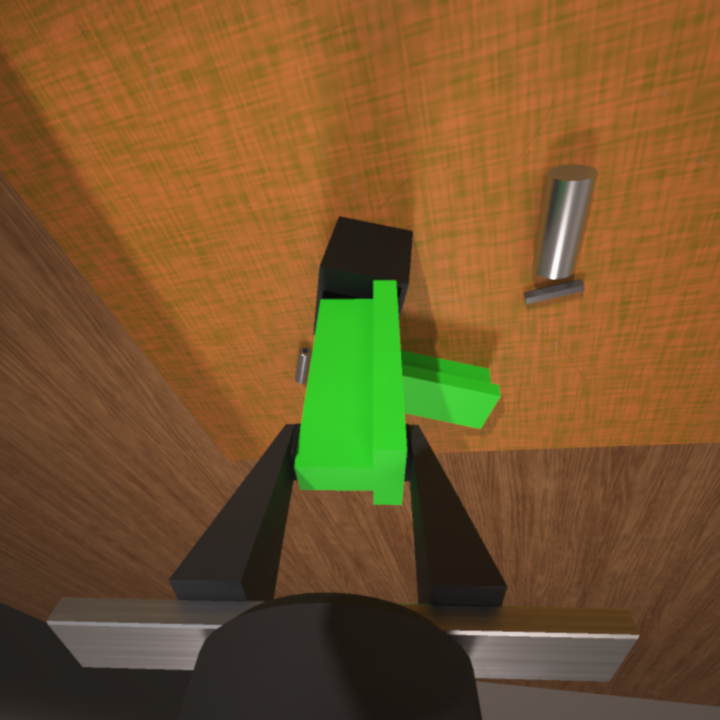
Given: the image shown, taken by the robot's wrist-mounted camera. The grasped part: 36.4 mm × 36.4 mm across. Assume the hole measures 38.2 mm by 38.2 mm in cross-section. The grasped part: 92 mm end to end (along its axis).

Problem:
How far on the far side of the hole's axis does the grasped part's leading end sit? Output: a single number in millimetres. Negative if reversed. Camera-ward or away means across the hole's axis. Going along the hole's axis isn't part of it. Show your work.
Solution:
Tip at [358, 311], hole at [357, 311]
Gap along the axis ≈ 6.1 mm
Pushed straight in, it lands at [360, 304]
Its miss has a component of 7.0 px closer to the camera
Scale that way ≈ 1.57 px/mm
Offset = 7.0 / 1.57 = 4.5 mm
Final answer: -4.5

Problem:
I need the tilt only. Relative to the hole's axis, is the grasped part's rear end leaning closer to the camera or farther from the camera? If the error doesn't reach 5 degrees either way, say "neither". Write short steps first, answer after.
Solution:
Tip at [358, 311]
50 mm back along its center line: [354, 386]
If it were straight, that would be at [342, 384]
The difference has a component of 0.5 px farther from the camera
At about 1.64 px/mm, that's 0.5 / 1.64 = 0.3 mm
Its rear end leans asin(0.3 / 50) = 0° that way
Final answer: neither

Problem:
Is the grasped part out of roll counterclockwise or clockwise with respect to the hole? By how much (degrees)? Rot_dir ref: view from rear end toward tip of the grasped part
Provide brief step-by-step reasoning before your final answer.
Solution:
Across its tip, its midline runs from [322, 312] to [394, 311]
Matched to the hole, that would run from [322, 306] to [394, 316]
So it's rolled about 10° counterclockwise
Final answer: Counterclockwise, 10 degrees

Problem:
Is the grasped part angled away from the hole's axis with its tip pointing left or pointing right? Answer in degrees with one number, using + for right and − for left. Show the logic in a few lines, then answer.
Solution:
Tip at [358, 311]
50 mm back along its center line: [354, 386]
If it were straight, that would be at [342, 384]
The difference has a component of 12.8 px right
At about 2.43 px/mm, that's 12.8 / 2.43 = 5.3 mm
Its rear end leans asin(5.3 / 50) = 6° that way, so its tip points left
Final answer: -6
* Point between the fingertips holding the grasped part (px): [352, 437]
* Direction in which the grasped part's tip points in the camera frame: [0.03, -0.70, 0.71]
